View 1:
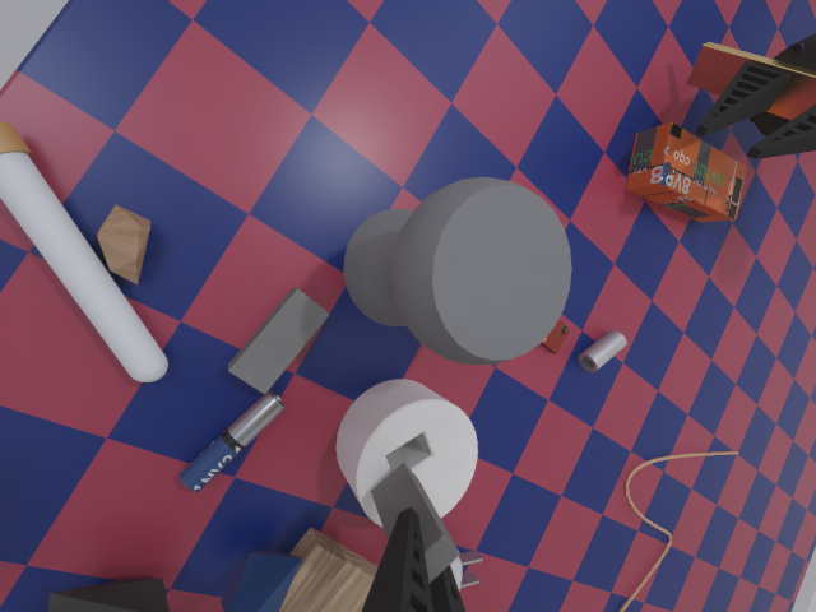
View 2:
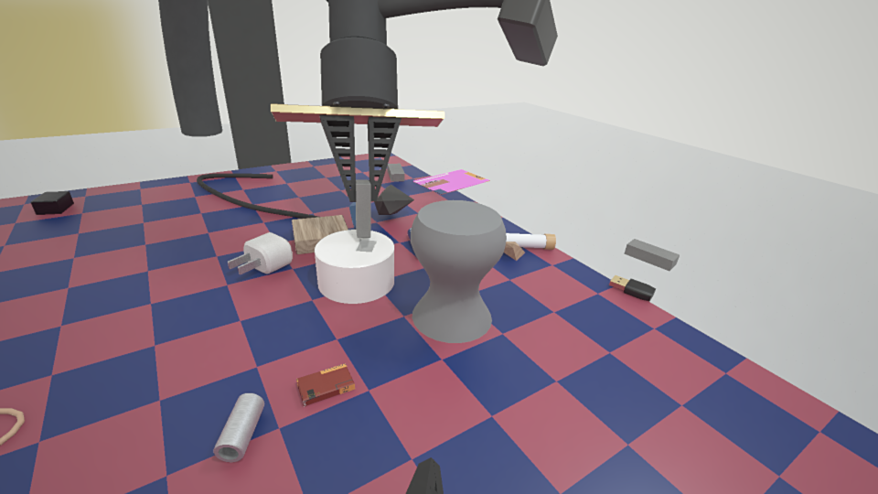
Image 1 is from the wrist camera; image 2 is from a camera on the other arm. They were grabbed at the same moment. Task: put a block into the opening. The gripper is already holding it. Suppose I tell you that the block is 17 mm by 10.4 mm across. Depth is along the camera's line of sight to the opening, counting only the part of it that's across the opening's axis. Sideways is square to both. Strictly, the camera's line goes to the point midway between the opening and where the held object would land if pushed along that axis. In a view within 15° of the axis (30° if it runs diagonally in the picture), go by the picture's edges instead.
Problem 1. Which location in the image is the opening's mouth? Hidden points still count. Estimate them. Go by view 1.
[410, 456]
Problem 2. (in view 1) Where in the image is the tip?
[394, 483]
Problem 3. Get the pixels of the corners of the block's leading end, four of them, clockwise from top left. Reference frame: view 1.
[370, 490], [403, 461], [417, 477], [385, 506]
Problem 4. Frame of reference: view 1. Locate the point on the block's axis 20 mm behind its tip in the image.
[409, 517]
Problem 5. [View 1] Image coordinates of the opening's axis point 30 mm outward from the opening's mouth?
[447, 495]
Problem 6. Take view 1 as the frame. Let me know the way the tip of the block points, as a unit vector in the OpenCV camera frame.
[-0.31, -0.18, 0.94]
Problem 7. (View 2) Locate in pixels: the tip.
[363, 234]
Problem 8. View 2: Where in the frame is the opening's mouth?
[366, 245]
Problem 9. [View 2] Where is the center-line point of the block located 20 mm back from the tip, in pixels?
[363, 209]
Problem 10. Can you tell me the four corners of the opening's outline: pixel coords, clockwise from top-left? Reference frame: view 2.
[361, 238], [376, 240], [371, 251], [355, 250]
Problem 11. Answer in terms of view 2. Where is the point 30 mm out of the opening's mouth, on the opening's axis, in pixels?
[364, 208]
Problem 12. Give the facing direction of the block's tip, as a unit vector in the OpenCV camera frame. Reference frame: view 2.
[-0.05, 0.94, 0.35]
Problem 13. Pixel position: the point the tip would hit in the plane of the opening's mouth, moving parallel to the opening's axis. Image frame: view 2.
[363, 238]
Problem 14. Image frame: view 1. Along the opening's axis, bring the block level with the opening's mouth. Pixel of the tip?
[391, 479]
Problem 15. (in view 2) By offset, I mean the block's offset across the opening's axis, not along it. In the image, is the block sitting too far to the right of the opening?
No
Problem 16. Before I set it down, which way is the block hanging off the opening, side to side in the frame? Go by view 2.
Left
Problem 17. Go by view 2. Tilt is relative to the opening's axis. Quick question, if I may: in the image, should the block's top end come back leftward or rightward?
It should come back 2° leftward.
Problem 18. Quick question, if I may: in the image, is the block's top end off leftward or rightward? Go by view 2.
It is off 2° rightward.
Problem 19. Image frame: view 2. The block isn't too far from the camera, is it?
Yes, it is.
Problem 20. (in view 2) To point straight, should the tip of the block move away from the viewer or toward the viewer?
away
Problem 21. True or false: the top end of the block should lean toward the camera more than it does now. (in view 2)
True
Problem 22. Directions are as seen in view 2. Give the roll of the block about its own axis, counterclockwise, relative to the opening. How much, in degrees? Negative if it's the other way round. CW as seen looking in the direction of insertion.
16
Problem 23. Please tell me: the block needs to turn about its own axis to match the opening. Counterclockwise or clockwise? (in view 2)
Clockwise
